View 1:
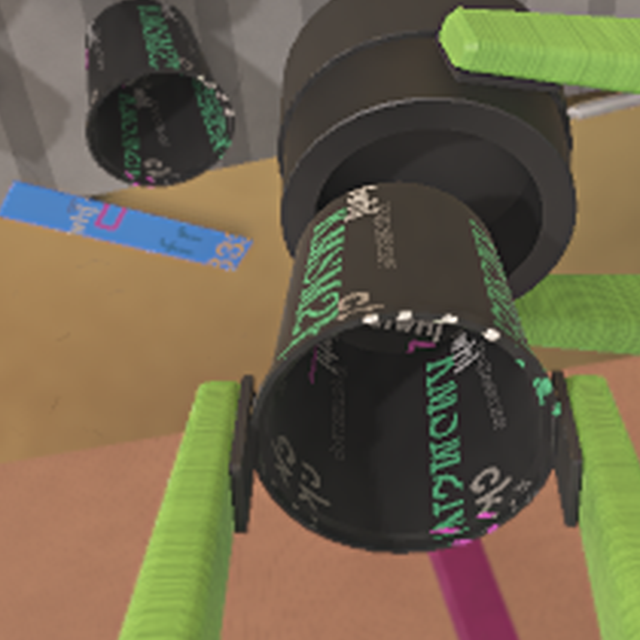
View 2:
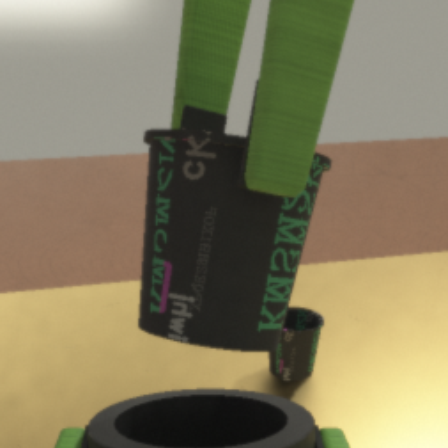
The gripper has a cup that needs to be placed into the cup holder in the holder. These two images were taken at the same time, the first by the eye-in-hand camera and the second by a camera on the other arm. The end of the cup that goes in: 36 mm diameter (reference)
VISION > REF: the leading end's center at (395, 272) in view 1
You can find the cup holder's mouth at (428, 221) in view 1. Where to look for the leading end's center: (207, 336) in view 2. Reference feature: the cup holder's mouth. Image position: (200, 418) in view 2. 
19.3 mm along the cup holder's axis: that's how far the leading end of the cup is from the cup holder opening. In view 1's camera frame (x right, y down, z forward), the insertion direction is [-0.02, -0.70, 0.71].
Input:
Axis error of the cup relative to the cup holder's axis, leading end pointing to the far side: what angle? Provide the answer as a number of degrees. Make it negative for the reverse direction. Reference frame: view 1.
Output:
10.8
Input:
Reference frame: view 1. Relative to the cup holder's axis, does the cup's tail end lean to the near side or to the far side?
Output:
near side
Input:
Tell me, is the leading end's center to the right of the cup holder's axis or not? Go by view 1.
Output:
no
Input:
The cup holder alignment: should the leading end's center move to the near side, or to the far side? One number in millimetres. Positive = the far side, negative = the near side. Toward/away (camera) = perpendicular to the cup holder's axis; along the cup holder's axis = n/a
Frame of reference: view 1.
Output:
5.3
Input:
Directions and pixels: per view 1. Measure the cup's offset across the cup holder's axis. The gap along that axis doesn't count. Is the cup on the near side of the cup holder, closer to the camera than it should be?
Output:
Yes
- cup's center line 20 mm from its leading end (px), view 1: (399, 337)
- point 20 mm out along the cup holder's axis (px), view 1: (433, 294)
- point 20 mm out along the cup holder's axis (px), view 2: (198, 340)
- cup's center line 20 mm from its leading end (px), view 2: (220, 257)
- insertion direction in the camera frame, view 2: [0.03, 0.97, 0.26]
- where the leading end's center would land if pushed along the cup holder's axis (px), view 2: (209, 408)
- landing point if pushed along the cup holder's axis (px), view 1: (393, 201)
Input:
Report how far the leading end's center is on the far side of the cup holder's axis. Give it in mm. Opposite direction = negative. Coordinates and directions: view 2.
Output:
8.0
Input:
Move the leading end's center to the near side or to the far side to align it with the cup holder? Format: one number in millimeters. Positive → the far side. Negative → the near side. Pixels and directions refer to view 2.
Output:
-8.0
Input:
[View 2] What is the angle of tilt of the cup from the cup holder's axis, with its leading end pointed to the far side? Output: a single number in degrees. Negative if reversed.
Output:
-3.0
